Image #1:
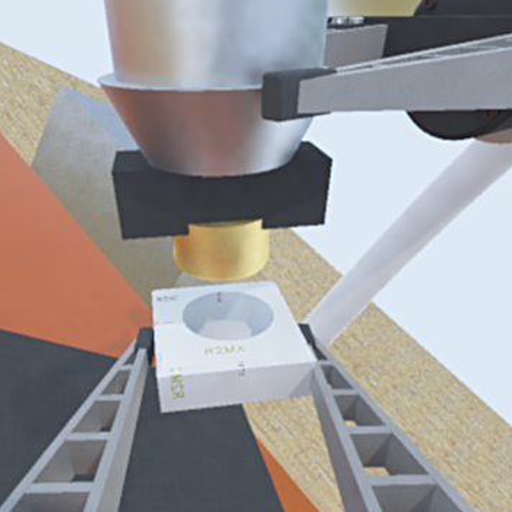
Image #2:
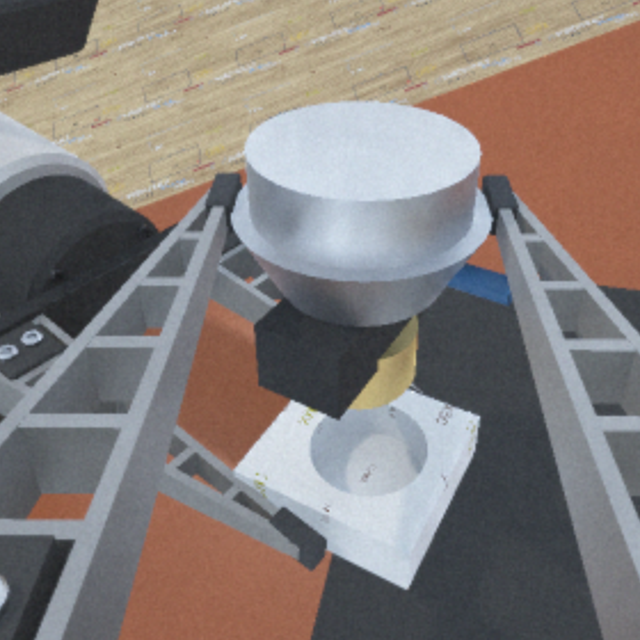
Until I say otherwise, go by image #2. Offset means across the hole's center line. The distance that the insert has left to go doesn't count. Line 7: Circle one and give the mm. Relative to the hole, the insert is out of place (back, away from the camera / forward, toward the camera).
Back, away from the camera, 4.7 mm
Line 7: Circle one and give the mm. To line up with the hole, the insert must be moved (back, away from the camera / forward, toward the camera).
Forward, toward the camera, 4.7 mm
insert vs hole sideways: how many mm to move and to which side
2.9 mm, right
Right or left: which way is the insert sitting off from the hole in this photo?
left
